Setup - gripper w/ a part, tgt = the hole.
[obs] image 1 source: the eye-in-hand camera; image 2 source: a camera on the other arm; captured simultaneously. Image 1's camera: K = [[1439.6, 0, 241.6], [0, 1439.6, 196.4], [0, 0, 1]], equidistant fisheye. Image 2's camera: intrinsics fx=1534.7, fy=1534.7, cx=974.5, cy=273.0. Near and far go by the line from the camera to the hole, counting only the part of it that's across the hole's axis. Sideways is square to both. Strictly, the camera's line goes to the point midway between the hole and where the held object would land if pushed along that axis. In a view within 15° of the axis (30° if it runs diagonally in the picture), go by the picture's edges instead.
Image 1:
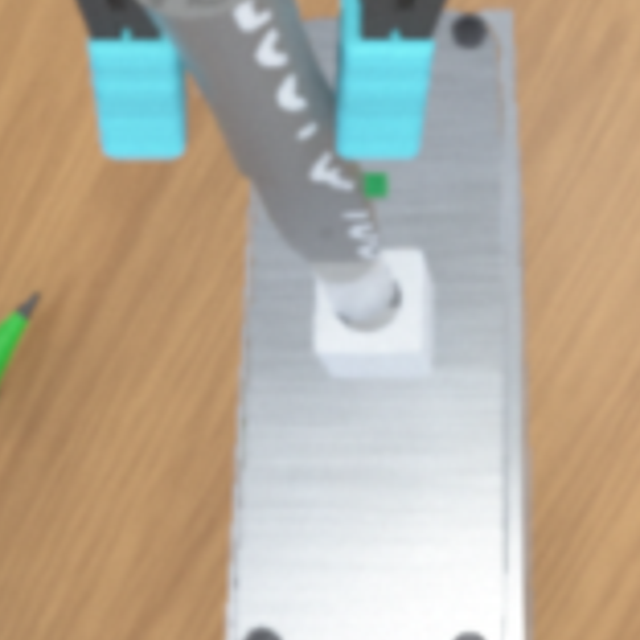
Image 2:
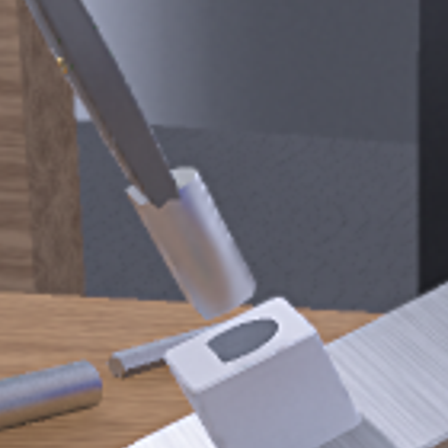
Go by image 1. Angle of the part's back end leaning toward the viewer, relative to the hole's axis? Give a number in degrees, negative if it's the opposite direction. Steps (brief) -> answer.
Tip at (361, 288)
50 mm back along its center line: (298, 158)
If it were straight, that would be at (296, 159)
The difference has a component of 0.2 px toward the viewer
At about 7.35 px/mm, that's 0.2 / 7.35 = 0.0 mm
Its back end leans asin(0.0 / 50) = 0° that way
Answer: 0

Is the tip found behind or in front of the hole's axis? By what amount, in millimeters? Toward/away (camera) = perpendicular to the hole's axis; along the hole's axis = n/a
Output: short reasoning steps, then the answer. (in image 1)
Image 1: tip at (361, 288), hole at (367, 300)
Image 2: tip at (218, 301), hole at (238, 341)
Let g be the gap along the axis, d the offset away from image 1's camera, and s the offset to the right in image 1
s ≈ -0.1 mm
In image 1 it looks 2.0 mm out along the axis: 0.34 g + 0.94 d = 2.0
In image 2 it looks 5.8 mm out along the axis: 0.92 g - 0.2 d + 0.33 s = 5.8
Solving: g = 6.3 mm, d = -0.2 mm
Answer: in front, 0.2 mm

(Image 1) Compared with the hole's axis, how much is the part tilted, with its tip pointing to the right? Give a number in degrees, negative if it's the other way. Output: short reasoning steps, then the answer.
Tip at (361, 288)
50 mm back along its center line: (298, 158)
If it were straight, that would be at (296, 159)
The difference has a component of 2.9 px to the right
At about 8.2 px/mm, that's 2.9 / 8.2 = 0.4 mm
Its back end leans asin(0.4 / 50) = 0° that way
Answer: 0
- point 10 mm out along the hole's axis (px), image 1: (357, 279)
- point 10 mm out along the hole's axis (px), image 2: (204, 278)
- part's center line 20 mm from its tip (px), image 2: (146, 169)
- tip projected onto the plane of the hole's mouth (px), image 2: (239, 340)
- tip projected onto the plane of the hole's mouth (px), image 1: (367, 301)
